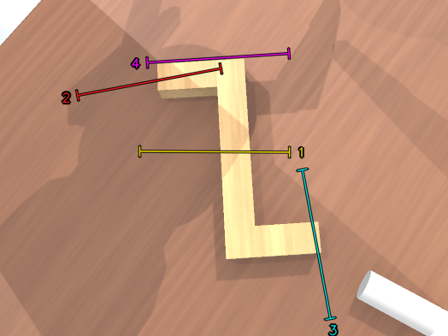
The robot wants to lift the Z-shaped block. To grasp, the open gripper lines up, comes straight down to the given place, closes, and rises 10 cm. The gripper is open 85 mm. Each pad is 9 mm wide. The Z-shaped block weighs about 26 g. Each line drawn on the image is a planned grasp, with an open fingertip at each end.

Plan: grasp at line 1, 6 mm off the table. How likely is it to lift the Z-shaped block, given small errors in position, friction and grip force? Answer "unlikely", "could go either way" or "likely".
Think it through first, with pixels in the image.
Open fingertips: [139, 151] and [289, 152]
Way in: clear.
The fingers overlap it by 8 mm from their tips.
Width at the pads: 16 mm
Once gripped, the pads press on it head-on.
Weight: about 26 g
Center of mass: [235, 156], 3 mm horizontally from the middle of where it's gripped
The pads can hold that.
Answer: likely
